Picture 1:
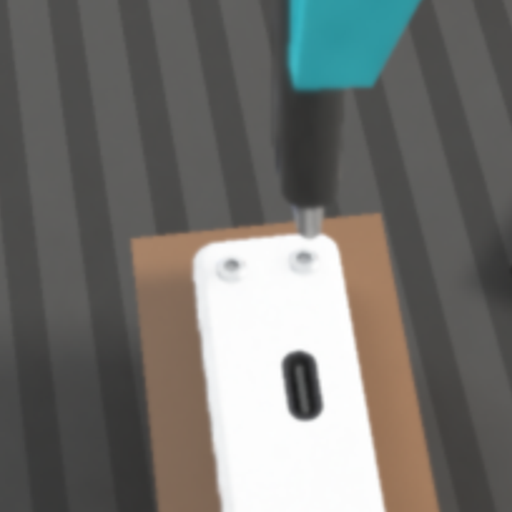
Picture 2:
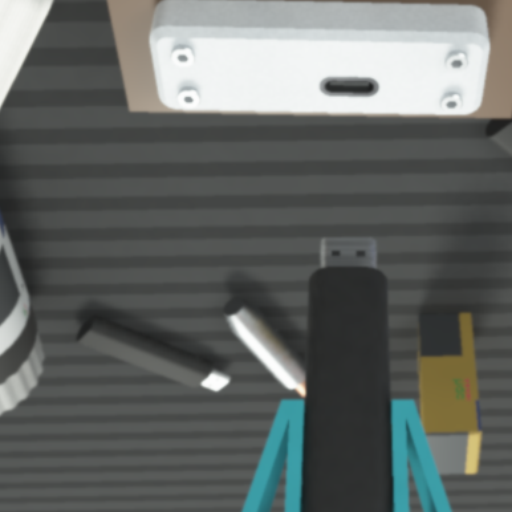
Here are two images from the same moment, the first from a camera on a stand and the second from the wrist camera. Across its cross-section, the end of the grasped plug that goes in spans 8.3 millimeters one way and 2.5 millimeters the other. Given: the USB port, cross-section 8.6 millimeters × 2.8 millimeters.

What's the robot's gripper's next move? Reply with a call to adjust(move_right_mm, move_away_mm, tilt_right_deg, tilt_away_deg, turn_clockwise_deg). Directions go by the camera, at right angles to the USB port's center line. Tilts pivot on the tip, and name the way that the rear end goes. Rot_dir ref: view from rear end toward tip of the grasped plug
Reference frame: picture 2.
adjust(0.0, 0.0, 0, 0, 1)
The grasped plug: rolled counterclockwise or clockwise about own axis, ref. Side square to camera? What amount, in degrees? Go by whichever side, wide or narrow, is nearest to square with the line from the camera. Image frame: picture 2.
0°
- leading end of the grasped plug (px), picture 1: (305, 210)
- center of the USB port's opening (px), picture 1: (302, 385)
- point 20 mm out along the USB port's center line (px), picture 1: (304, 289)
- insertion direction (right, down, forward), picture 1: [0.01, 0.53, 0.85]
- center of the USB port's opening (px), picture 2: (349, 86)
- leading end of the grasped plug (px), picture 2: (348, 241)
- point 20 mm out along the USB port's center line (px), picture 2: (348, 171)
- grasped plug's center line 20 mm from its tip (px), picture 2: (347, 353)
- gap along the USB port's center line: 34.5 mm
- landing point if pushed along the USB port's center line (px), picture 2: (349, 86)
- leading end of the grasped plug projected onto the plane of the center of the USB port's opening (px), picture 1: (302, 385)
